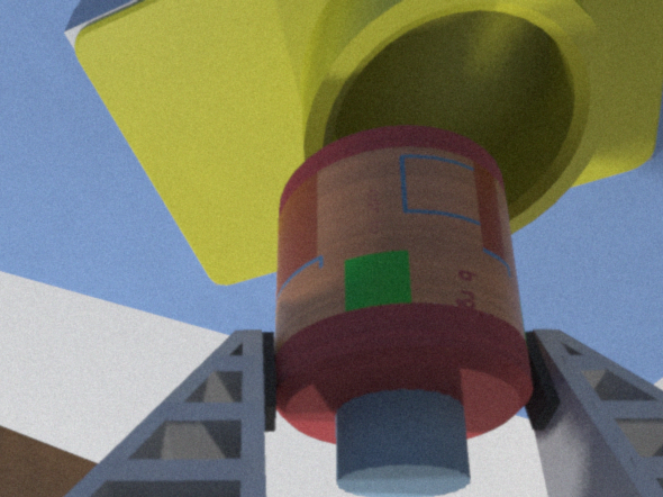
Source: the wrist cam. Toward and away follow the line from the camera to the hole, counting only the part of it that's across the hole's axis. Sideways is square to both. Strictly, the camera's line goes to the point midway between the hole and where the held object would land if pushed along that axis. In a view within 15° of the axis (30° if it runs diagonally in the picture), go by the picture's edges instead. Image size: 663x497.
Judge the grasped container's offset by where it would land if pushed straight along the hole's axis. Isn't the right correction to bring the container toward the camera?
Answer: Yes

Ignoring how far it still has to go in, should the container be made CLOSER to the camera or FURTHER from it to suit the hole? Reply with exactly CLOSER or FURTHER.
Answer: CLOSER

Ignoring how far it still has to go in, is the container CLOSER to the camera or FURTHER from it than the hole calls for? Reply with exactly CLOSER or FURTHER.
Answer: FURTHER

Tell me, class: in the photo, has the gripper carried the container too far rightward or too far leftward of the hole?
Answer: It has carried it too far leftward.

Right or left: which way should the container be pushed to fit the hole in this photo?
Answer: It should be pushed to the right.

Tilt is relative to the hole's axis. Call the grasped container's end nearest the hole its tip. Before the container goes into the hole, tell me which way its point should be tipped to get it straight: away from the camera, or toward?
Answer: Away

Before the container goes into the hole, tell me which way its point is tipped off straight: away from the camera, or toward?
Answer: Toward

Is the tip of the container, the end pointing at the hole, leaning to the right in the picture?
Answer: Yes

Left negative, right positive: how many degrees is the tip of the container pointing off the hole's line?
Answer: 6°
